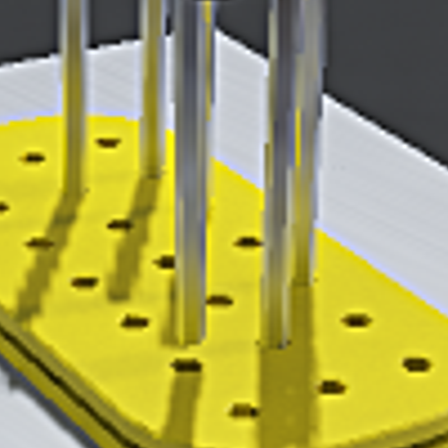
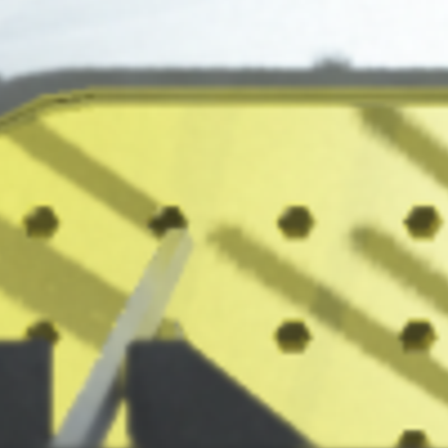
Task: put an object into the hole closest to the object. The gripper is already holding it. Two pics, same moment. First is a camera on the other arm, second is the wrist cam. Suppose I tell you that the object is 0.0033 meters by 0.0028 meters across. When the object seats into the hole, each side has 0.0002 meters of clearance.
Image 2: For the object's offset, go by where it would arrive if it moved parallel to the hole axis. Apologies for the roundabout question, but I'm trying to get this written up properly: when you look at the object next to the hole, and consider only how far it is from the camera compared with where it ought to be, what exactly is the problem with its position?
It's too far from the camera
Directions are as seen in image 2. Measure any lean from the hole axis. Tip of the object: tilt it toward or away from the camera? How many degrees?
Toward, 8°
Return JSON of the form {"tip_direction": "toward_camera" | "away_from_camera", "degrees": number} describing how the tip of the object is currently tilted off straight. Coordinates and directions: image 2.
{"tip_direction": "away_from_camera", "degrees": 8}
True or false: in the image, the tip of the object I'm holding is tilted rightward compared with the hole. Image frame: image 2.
True
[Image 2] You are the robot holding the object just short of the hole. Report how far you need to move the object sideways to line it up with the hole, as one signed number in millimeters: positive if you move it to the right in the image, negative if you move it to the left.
-1 mm
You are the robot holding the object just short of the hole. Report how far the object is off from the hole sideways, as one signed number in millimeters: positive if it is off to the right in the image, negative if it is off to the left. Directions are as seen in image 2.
+1 mm
